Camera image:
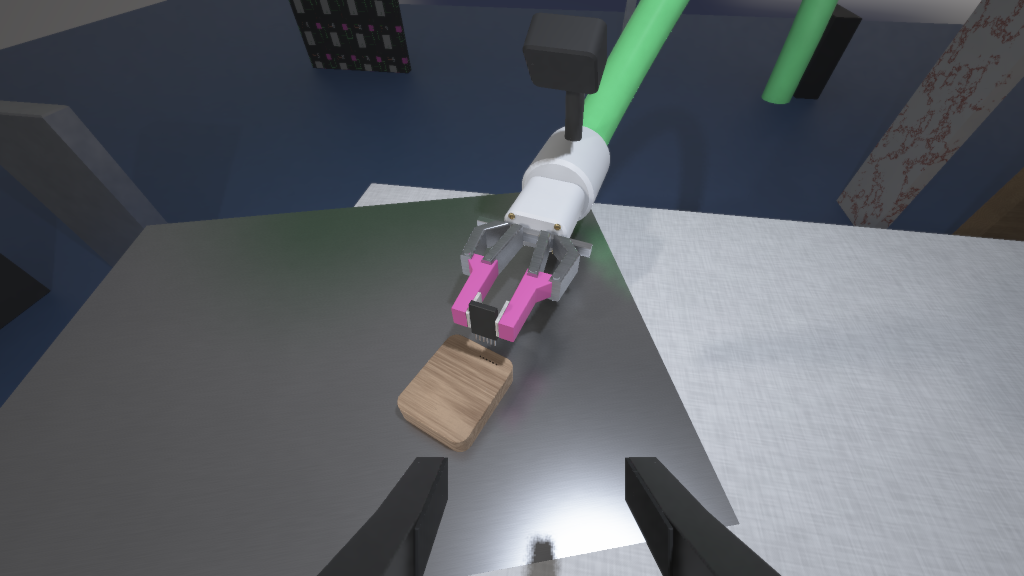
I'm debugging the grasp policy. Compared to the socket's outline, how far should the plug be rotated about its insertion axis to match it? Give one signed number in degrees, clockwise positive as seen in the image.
9°

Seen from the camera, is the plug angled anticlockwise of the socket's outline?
Yes

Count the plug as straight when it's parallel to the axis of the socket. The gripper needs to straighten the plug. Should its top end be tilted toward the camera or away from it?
toward
